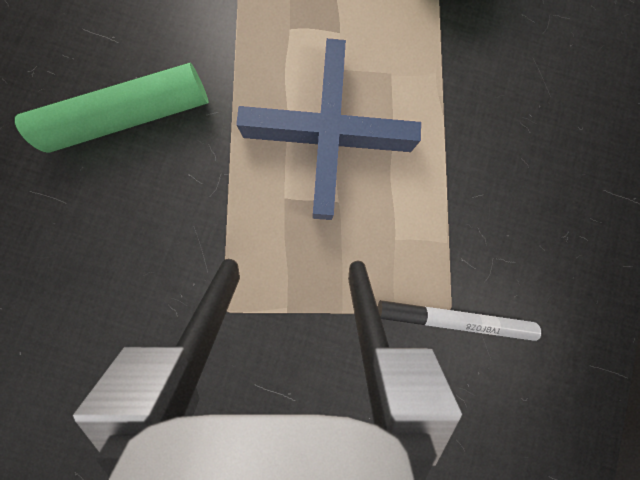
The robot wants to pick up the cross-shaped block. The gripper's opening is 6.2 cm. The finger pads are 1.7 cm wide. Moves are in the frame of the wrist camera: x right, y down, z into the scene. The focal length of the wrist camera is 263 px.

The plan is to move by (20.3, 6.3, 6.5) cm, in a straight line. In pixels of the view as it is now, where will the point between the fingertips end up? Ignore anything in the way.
(549, 337)

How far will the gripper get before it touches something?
All the way
